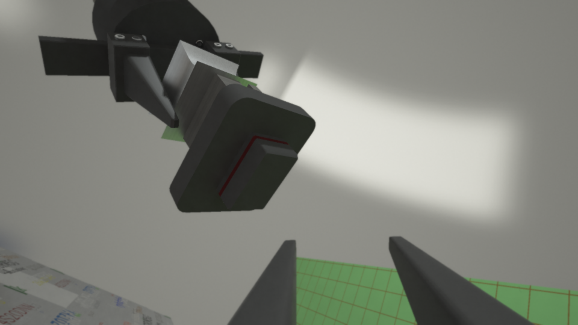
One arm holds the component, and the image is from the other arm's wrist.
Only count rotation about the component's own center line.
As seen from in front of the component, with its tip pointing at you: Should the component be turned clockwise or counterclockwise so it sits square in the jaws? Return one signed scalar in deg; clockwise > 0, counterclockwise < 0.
-18
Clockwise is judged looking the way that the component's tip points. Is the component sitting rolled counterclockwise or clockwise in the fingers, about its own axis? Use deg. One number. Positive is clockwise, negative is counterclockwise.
-18
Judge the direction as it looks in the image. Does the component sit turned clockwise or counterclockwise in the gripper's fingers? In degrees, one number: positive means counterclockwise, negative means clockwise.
-18
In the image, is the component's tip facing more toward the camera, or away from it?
toward
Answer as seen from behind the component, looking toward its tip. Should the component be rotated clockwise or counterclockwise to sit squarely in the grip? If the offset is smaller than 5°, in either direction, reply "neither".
clockwise
